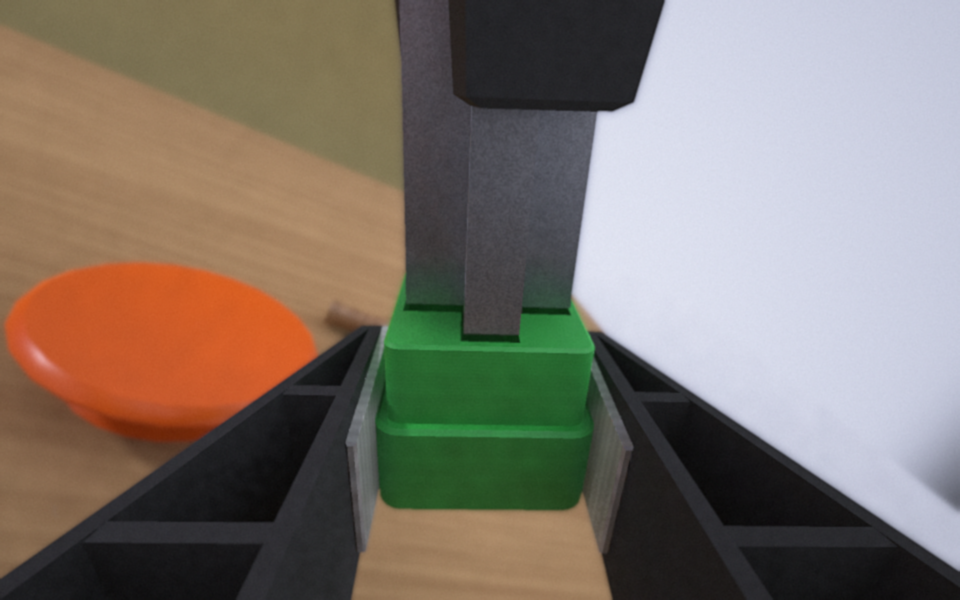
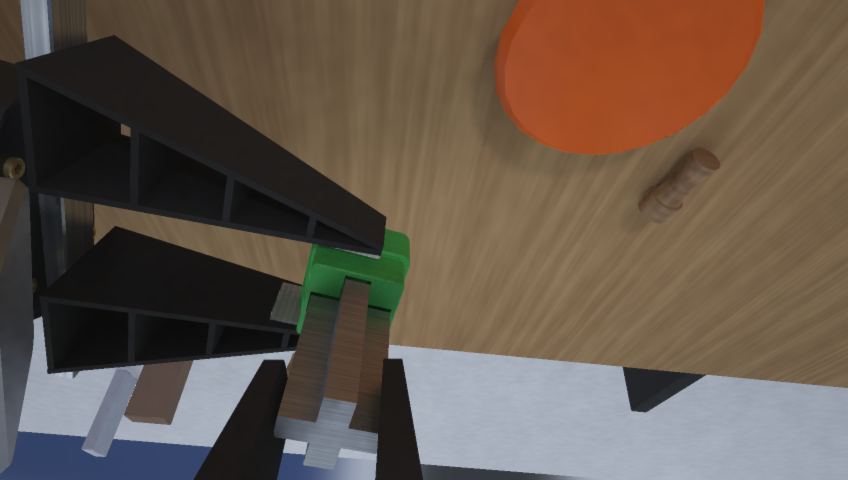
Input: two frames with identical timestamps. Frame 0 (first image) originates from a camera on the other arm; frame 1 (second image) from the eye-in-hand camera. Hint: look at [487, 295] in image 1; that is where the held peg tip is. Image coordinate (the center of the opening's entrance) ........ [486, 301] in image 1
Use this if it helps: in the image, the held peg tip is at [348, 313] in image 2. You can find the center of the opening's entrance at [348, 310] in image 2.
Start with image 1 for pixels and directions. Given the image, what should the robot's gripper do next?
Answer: It's lined up and straight, so guide it straight in.
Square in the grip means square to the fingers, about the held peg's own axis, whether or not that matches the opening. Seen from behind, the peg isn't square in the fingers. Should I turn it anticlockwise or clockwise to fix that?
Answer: anticlockwise
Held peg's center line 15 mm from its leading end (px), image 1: [494, 182]
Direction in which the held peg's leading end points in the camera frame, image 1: [-0.05, 0.90, 0.42]
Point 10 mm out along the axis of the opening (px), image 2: [344, 336]
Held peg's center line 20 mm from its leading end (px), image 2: [339, 369]
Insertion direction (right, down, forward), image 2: [-0.03, -0.51, 0.86]
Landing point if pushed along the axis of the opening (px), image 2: [348, 310]
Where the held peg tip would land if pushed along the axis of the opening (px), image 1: [487, 301]
